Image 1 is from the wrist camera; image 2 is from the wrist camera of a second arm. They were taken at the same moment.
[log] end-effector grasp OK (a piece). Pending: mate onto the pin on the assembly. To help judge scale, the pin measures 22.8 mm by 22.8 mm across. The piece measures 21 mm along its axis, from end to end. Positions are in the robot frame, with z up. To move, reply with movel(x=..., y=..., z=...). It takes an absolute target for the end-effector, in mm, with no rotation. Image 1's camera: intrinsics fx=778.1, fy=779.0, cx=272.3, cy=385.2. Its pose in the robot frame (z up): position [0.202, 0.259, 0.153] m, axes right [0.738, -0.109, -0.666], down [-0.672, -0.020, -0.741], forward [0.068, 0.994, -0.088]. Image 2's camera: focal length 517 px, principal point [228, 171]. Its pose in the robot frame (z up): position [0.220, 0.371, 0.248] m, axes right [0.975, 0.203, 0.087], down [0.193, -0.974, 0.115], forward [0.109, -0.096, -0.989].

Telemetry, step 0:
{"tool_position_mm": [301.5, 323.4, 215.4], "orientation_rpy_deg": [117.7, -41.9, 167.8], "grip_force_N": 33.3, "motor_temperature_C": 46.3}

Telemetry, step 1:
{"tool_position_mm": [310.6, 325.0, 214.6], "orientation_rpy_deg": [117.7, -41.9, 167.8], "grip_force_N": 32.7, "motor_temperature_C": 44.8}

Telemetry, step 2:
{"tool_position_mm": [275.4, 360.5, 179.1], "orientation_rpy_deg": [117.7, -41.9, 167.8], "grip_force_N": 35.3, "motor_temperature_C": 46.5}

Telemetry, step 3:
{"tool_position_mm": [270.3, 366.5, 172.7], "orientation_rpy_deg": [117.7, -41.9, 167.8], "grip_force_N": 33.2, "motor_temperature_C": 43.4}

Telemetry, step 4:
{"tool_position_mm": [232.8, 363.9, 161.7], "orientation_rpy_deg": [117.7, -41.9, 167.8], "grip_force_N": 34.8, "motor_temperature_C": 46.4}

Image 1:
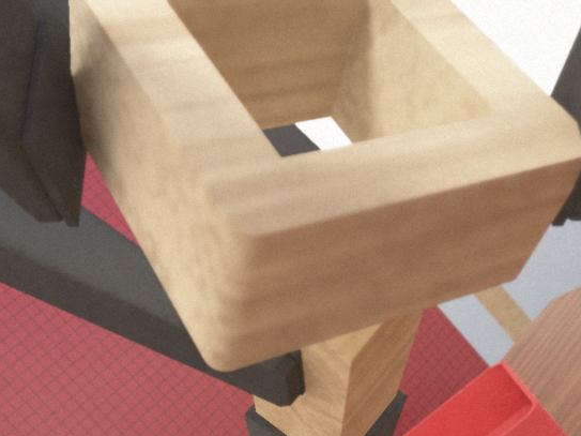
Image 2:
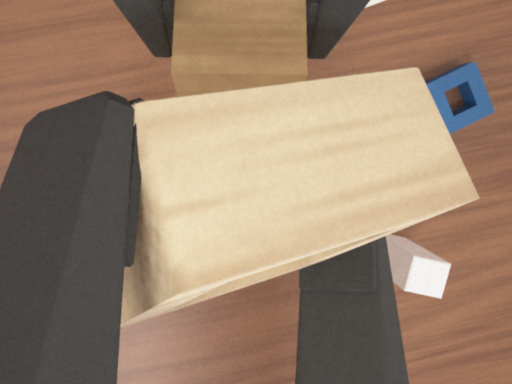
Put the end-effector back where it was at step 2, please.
movel(x=275.4, y=360.5, z=179.1)
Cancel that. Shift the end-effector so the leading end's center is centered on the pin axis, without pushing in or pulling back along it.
movel(x=235.2, y=361.8, z=155.5)
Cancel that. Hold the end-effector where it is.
movel(x=232.8, y=363.9, z=161.7)
